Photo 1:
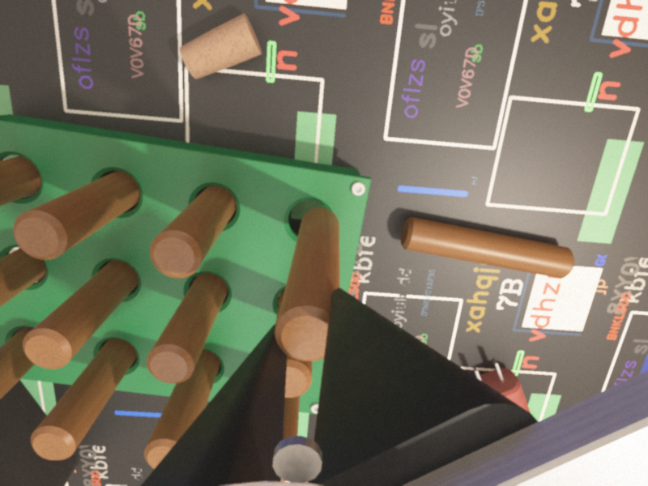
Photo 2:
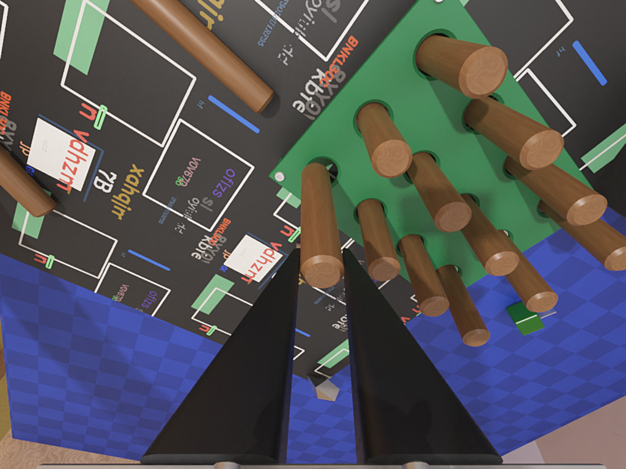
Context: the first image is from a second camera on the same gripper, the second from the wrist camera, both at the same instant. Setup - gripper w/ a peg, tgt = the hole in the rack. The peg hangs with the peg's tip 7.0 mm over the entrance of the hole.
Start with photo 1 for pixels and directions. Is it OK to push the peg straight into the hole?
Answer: No. Swing the peg's tail end 2 deg right, pivoting on its tip. Move the peg 5.4 mm left. Then push it straight in.
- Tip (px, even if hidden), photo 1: (320, 224)
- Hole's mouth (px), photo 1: (309, 221)
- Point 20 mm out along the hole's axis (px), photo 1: (308, 235)
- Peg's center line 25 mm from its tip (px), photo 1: (318, 244)
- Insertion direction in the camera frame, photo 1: [-0.01, -0.34, 0.94]
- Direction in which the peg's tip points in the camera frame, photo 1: [0.03, -0.36, 0.93]
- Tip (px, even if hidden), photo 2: (315, 175)
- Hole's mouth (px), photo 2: (322, 173)
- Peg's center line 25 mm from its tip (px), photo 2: (316, 193)
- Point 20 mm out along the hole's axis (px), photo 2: (322, 187)
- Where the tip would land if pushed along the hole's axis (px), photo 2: (315, 170)
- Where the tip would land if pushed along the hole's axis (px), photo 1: (320, 220)
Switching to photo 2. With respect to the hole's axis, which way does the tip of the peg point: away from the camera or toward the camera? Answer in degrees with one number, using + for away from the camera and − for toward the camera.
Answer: 0
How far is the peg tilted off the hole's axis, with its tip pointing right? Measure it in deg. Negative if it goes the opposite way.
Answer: -3
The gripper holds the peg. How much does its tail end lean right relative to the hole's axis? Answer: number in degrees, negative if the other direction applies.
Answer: 3
